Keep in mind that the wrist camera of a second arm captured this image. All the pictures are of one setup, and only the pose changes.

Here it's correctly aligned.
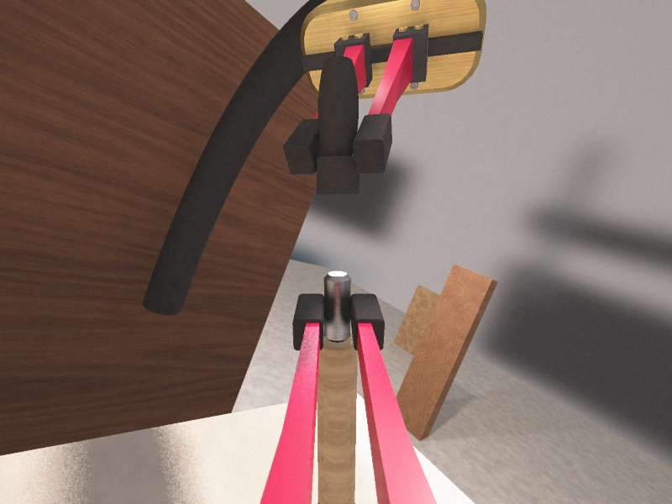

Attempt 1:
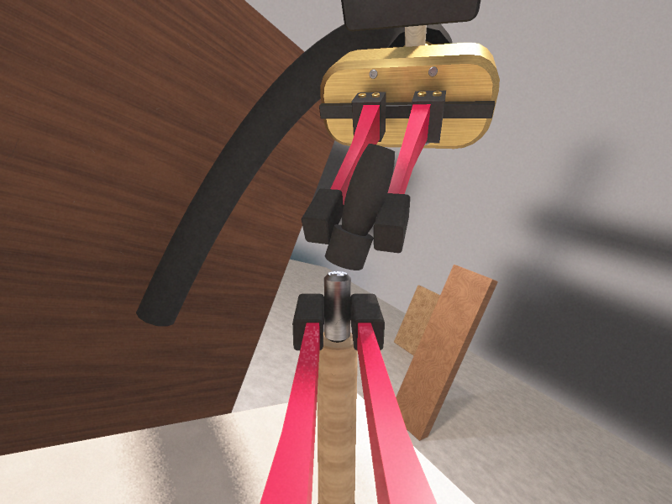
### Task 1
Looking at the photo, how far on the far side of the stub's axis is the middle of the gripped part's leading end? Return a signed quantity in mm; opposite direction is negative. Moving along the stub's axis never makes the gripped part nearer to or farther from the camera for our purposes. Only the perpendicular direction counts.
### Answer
2

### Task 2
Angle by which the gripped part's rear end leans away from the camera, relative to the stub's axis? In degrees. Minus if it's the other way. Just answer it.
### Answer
-3.5

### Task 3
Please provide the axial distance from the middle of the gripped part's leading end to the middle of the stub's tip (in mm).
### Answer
4 mm

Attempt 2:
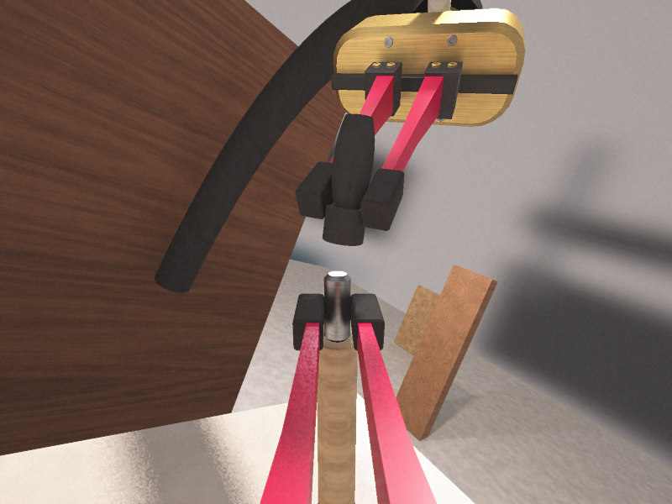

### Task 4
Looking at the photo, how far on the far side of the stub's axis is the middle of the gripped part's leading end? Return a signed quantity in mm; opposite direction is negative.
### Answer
0

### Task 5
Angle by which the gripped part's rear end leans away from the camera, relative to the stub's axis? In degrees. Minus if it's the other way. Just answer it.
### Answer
-2.3

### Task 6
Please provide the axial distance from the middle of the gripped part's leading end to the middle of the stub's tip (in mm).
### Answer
12 mm

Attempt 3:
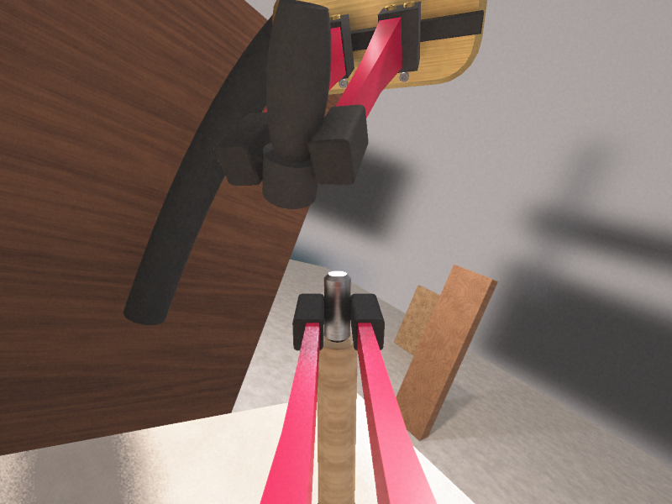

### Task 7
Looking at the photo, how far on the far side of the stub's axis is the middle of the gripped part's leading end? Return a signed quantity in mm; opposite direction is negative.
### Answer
-22

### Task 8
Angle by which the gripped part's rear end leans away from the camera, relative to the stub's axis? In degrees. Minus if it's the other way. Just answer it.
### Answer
-31.7

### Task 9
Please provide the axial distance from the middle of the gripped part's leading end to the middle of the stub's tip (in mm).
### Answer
29 mm

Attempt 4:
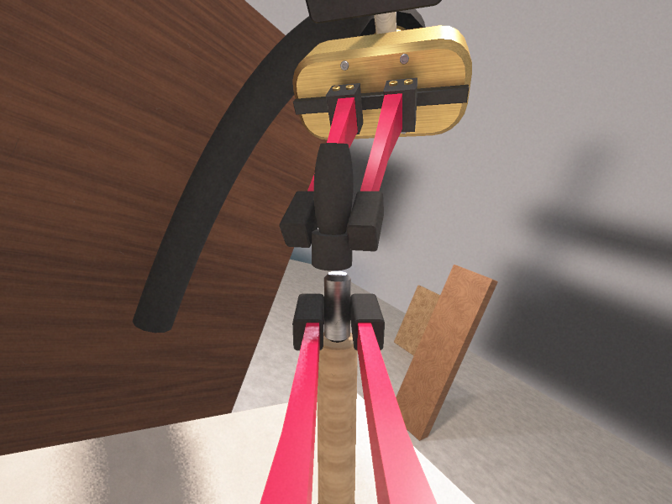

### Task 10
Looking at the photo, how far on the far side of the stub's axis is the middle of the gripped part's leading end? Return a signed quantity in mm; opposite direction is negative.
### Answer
1

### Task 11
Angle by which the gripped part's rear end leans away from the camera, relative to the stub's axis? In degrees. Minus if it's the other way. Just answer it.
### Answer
-3.5

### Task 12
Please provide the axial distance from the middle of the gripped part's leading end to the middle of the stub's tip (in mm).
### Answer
3 mm

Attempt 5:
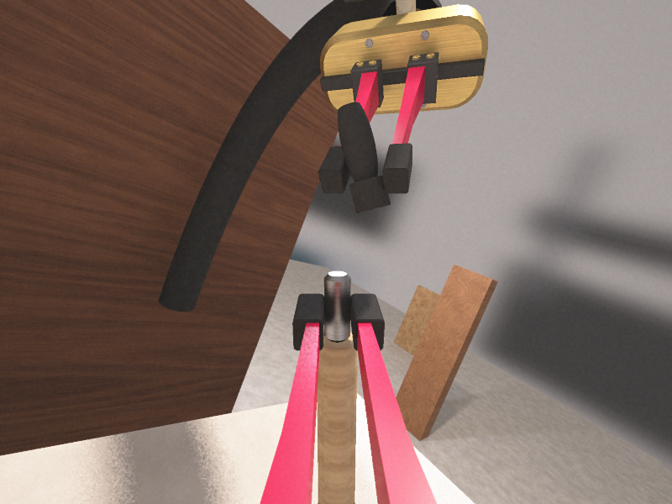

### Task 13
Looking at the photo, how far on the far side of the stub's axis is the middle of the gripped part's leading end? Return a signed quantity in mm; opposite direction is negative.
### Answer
22

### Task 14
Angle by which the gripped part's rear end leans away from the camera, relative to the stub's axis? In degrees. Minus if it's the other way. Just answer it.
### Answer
3.4

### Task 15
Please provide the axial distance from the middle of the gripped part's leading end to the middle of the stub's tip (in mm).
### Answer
22 mm

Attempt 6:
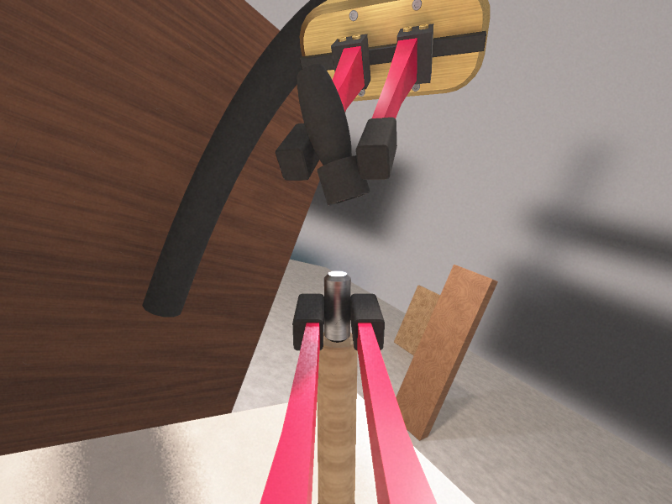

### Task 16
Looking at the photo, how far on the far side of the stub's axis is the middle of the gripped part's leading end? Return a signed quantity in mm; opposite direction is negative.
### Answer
-5

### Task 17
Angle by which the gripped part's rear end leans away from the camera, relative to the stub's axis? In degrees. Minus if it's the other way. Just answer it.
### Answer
4.6

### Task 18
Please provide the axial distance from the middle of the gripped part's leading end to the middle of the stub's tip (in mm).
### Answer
27 mm

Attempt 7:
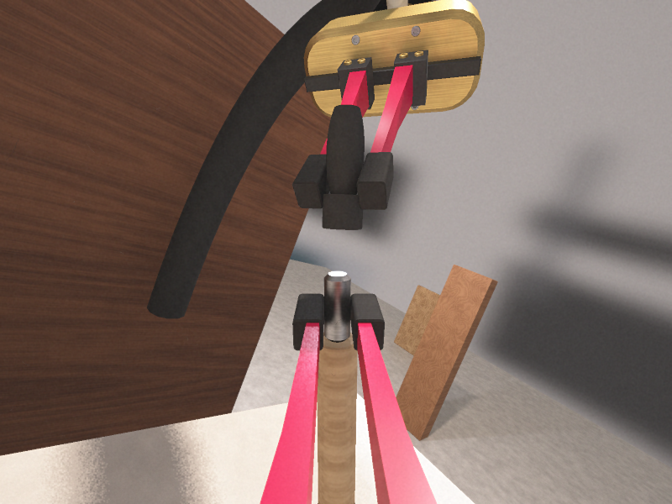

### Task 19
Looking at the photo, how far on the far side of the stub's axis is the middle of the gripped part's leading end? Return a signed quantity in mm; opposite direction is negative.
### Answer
4

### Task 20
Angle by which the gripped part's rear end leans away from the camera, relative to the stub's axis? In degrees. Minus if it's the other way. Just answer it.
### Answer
3.7

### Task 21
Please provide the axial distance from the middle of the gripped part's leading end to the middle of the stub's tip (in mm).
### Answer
16 mm
